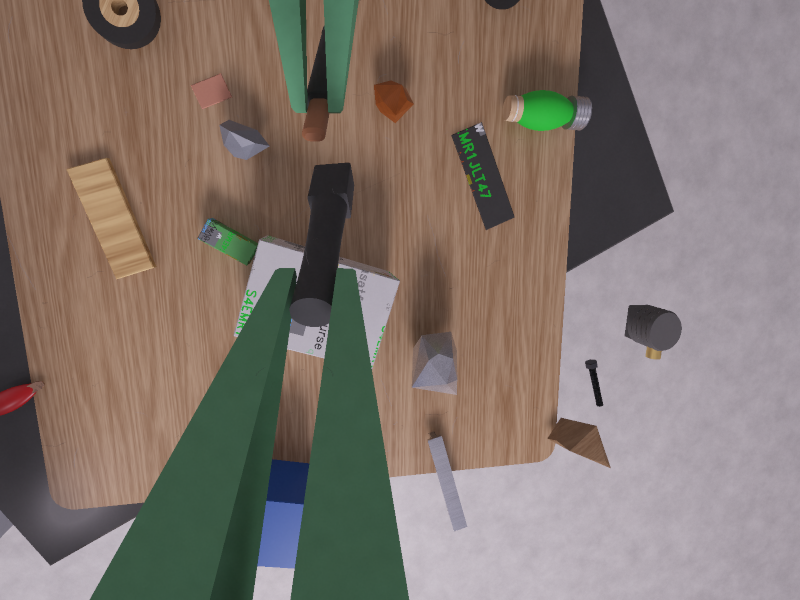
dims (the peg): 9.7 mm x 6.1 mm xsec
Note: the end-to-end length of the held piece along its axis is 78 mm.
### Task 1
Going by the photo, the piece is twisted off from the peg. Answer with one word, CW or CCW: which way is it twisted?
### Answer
CCW
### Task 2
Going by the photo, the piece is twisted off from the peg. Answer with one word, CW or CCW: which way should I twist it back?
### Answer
CW
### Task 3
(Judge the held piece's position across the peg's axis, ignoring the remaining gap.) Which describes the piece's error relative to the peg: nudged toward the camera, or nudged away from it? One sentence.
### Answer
It's nudged away from the camera.
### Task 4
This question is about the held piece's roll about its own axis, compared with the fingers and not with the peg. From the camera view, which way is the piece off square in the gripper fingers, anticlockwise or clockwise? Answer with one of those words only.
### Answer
anticlockwise
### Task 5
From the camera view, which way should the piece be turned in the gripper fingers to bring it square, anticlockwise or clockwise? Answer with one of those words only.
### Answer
clockwise
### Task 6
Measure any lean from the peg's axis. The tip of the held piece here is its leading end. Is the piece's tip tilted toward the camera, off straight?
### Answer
No.
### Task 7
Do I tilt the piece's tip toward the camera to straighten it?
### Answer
Yes.
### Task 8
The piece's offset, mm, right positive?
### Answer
11 mm
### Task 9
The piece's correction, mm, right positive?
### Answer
-11 mm
